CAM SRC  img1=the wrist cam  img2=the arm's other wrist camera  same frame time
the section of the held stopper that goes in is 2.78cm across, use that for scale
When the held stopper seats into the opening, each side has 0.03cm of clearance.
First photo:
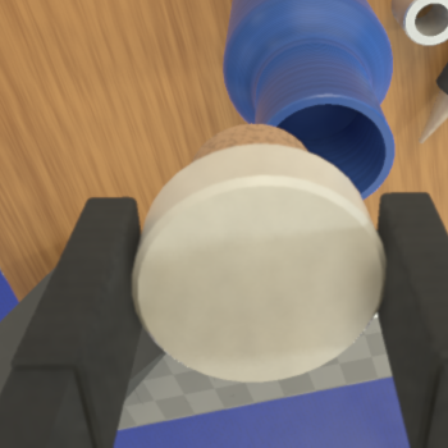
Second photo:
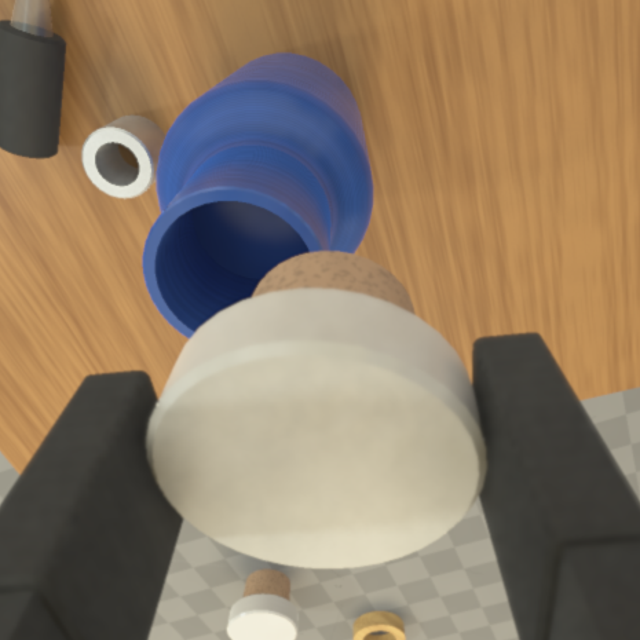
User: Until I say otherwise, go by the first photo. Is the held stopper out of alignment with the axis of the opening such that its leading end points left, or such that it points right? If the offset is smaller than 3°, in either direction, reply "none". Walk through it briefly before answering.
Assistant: Leading end at x=252, y=181
30 mm back along its center line: x=261, y=289
If it were straight, that would be at x=249, y=303
The difference has a component of 14.0 px right
At about 6.52 px/mm, that's 14.0 / 6.52 = 2.1 mm
Its back end leans asin(2.1 / 30) = 4° that way, so its leading end points left
Answer: left
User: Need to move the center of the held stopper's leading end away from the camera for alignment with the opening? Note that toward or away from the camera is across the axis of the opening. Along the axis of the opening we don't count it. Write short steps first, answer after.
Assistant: The first photo: leading end at x=252, y=181, opening at x=325, y=157
The second photo: leading end at x=332, y=324, opening at x=236, y=278
Let g be the gap along the axis, d the offset away from the first photo's camera, and s the offset to the right in the first photo
s ≈ -16.5 mm
In the first photo it looks 2.2 mm out along the axis: 0.58 g + 0.81 d + 0.09 s = 2.2
In the second photo it looks 1.6 mm out along the axis: 0.46 g - 0.73 d + 0.5 s = 1.6
Solving: g = 13.4 mm, d = -5.0 mm
Answer: yes
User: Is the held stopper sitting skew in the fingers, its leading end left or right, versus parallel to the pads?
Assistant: left
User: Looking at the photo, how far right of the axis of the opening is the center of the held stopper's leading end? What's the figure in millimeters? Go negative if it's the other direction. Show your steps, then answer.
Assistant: Leading end at x=252, y=181, opening at x=325, y=157
Gap along the axis ≈ 13.4 mm
Pushed straight in, it lands at x=252, y=145
Its miss has a component of 70.9 px left
Scale that way ≈ 4.31 px/mm
Offset = 70.9 / 4.31 = 16.5 mm
Answer: -16.5
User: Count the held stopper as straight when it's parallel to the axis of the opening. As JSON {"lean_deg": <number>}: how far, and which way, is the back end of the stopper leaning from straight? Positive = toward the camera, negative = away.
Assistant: {"lean_deg": 5}
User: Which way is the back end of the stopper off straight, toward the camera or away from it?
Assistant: Toward the camera, by 5°.
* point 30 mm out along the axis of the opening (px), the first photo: x=344, y=253
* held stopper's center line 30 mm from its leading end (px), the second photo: x=315, y=477
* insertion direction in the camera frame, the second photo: [-0.02, -0.52, 0.86]
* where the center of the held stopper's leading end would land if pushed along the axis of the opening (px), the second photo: x=332, y=287
